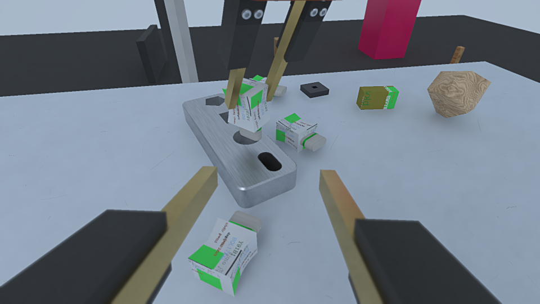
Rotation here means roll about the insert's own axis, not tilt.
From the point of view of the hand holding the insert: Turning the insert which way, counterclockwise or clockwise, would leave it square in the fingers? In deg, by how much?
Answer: clockwise, 25°
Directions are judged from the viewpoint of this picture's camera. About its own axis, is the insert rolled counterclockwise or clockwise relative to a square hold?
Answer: counterclockwise
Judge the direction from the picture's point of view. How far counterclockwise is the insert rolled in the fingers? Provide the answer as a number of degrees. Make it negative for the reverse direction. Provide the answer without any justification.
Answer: 25
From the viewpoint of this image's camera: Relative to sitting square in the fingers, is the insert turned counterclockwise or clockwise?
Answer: counterclockwise
